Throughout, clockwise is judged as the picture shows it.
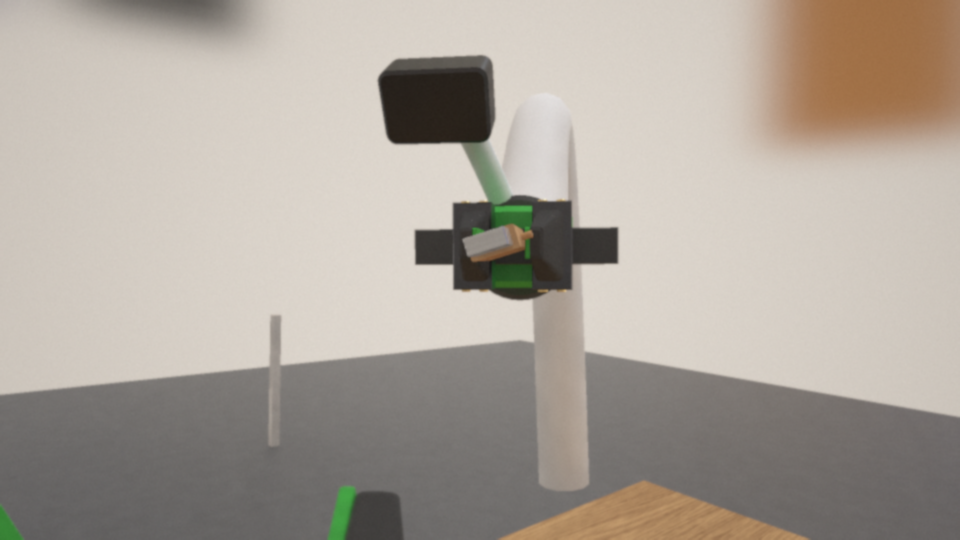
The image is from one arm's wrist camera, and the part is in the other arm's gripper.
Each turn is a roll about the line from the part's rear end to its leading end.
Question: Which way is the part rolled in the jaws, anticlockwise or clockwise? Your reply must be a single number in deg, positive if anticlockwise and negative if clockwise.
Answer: 17
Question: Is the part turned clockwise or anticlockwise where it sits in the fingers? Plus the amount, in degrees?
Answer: 17 degrees anticlockwise
